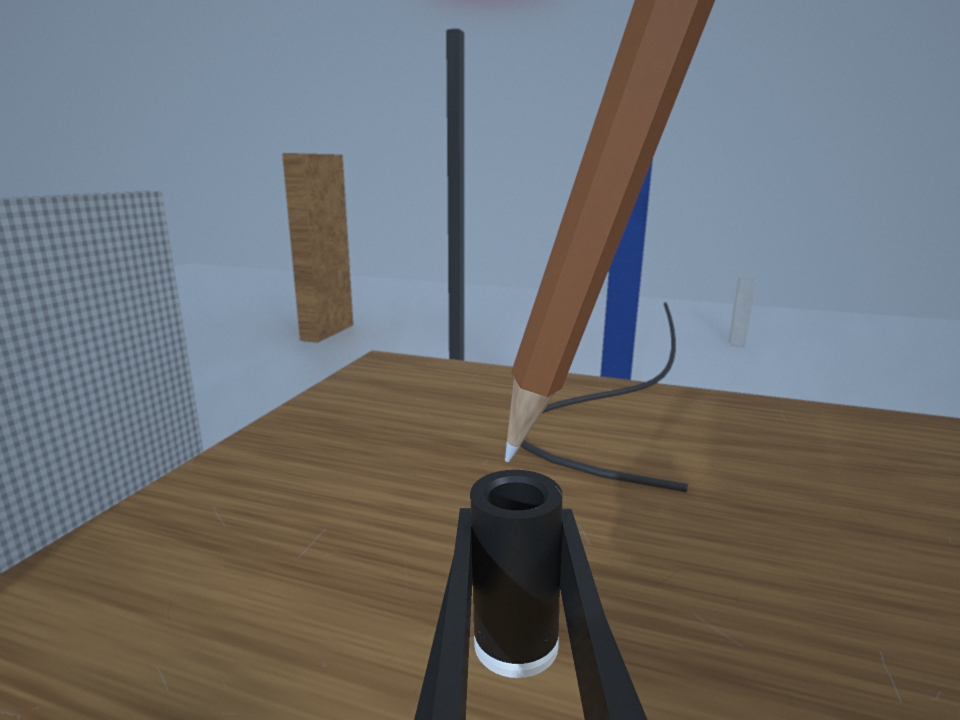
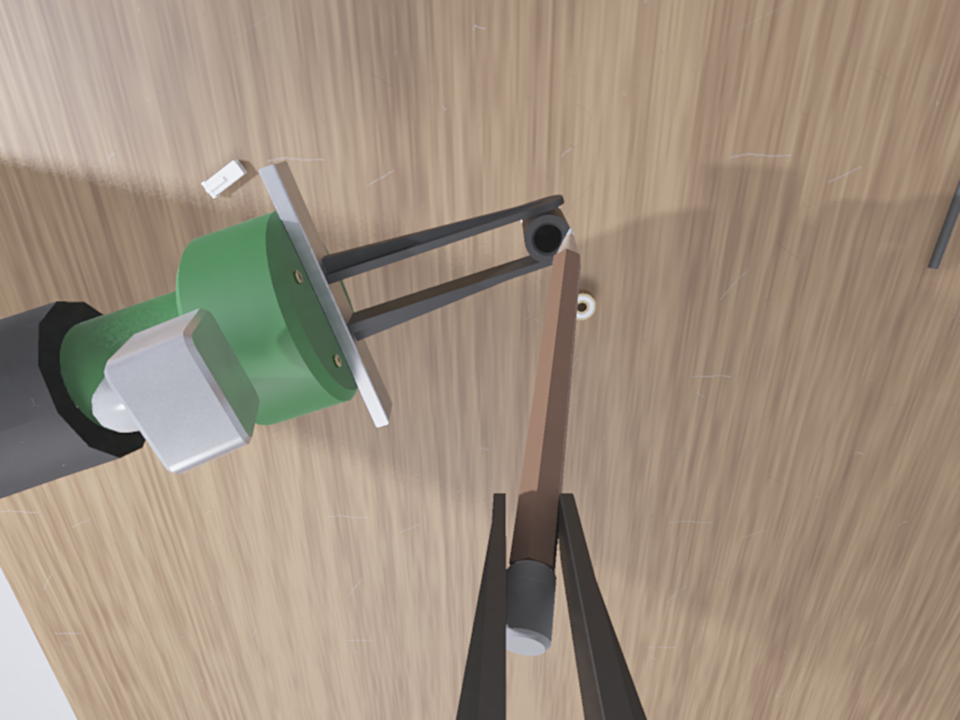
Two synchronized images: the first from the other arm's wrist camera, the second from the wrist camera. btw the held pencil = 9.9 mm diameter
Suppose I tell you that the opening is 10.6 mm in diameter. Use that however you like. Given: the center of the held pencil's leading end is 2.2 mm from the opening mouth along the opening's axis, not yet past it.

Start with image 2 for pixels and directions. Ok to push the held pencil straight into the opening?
Not yet. Tilt the held pencil's rear end 7.8 deg right and 18.7 deg up in the image, pivoting on its leading end. Move the held pencil 0.0077 m left and 0.0040 m down in the image. Then push it straight in.
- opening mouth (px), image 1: (516, 492)
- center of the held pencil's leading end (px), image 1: (507, 460)
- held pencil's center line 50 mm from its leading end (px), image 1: (591, 229)
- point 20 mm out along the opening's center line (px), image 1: (516, 394)
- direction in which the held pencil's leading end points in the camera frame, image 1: [-0.24, 0.82, 0.52]
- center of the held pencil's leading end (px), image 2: (571, 229)
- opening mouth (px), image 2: (548, 239)
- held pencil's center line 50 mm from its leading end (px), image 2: (561, 317)
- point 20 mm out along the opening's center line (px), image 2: (552, 252)
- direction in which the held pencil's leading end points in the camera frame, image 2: [0.17, -0.67, 0.72]
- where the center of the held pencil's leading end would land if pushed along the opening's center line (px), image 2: (570, 228)
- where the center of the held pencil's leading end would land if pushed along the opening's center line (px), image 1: (507, 470)
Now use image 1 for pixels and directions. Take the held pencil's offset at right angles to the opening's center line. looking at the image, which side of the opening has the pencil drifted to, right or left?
left
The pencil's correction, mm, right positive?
1.7 mm
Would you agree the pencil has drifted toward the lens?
No
